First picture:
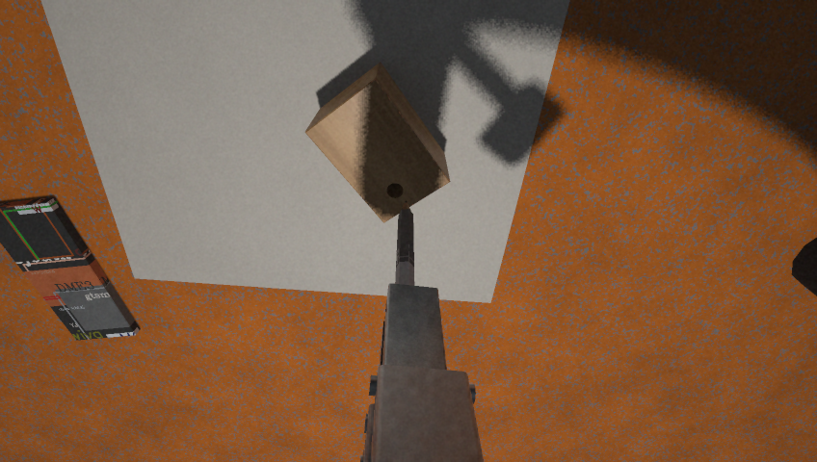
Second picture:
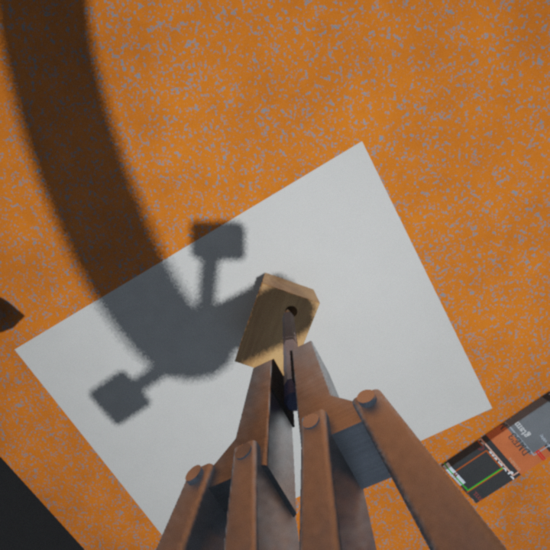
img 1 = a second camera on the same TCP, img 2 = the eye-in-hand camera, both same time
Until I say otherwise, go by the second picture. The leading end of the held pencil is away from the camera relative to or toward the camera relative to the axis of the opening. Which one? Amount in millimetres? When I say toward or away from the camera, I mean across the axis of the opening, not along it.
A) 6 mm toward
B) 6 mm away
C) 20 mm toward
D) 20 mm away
A
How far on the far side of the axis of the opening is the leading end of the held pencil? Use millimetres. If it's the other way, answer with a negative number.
-6
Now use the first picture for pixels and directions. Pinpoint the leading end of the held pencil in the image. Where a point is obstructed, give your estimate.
[406, 201]
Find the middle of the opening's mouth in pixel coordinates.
[395, 190]
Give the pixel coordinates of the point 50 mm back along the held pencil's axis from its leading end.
[405, 253]
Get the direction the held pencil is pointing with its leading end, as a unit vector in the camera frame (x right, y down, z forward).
[0.00, -0.53, 0.85]
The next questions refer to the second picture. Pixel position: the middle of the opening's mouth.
[291, 311]
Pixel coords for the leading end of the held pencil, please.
[287, 309]
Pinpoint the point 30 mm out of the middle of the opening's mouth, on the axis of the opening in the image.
[292, 325]
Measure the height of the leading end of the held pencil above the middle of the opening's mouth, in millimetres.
12 mm
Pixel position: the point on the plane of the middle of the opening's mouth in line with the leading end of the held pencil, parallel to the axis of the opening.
[287, 304]
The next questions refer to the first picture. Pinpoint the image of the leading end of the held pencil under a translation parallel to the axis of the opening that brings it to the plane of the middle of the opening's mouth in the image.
[406, 191]
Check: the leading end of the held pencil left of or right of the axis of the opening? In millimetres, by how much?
Right, 6 mm
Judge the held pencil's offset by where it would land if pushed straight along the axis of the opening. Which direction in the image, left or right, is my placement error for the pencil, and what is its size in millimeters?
Right, 6 mm
